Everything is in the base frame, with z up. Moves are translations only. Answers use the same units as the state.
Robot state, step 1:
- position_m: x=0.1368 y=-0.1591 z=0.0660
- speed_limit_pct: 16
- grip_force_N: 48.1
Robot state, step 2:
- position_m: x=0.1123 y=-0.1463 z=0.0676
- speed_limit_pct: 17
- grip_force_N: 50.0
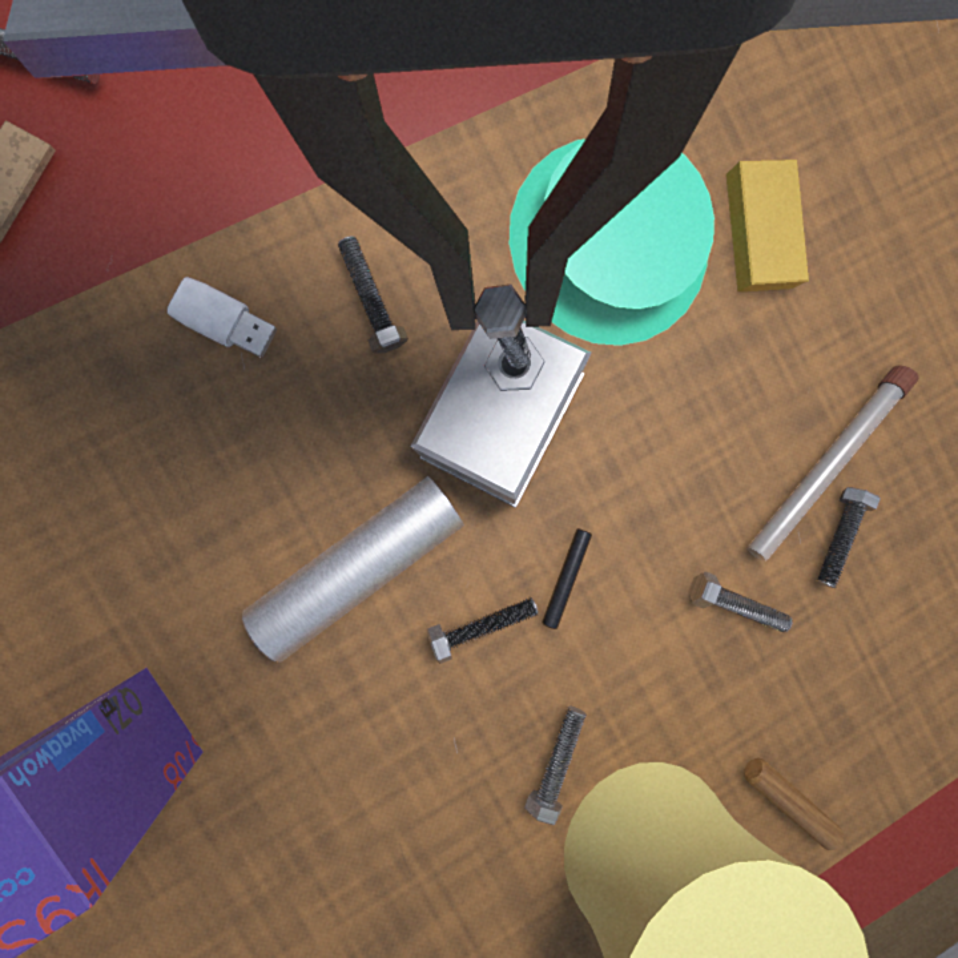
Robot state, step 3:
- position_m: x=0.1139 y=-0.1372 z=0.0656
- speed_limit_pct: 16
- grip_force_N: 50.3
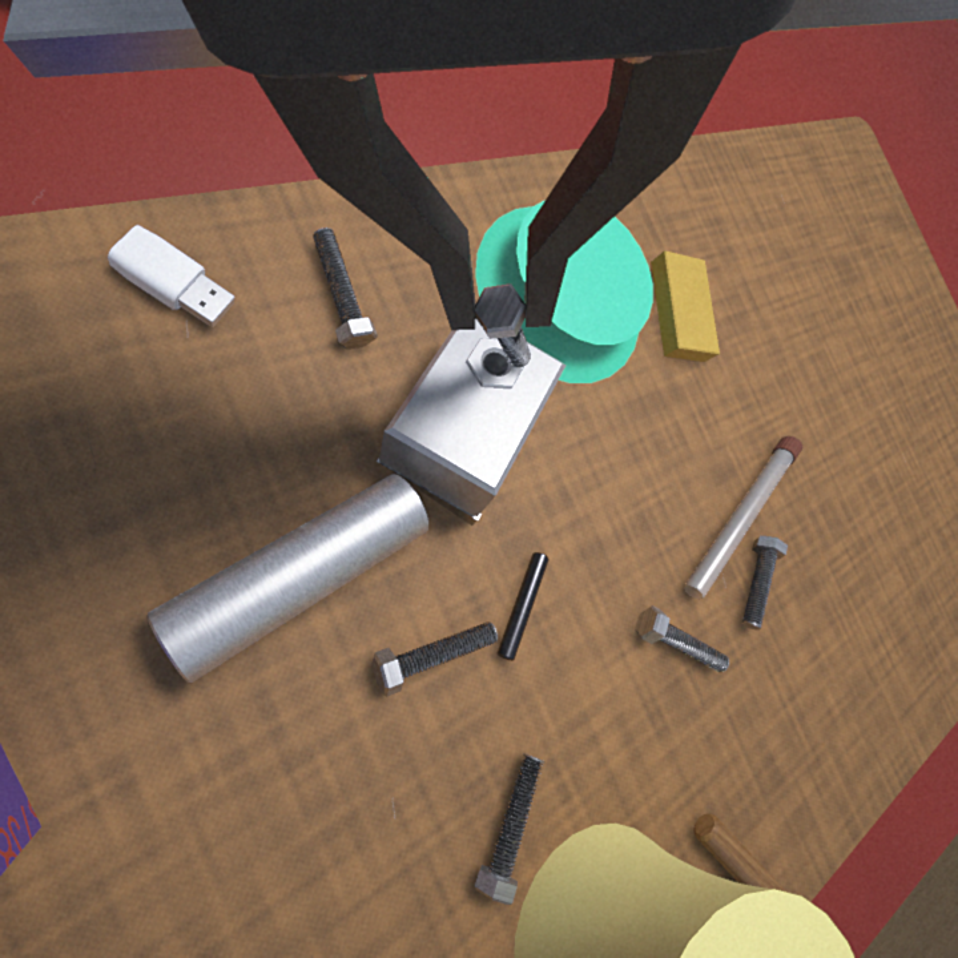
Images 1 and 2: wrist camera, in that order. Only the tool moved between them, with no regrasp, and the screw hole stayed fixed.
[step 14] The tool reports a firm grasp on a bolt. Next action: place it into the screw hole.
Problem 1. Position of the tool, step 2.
x=0.1123 y=-0.1463 z=0.0676
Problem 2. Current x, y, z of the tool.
x=0.1139 y=-0.1372 z=0.0656
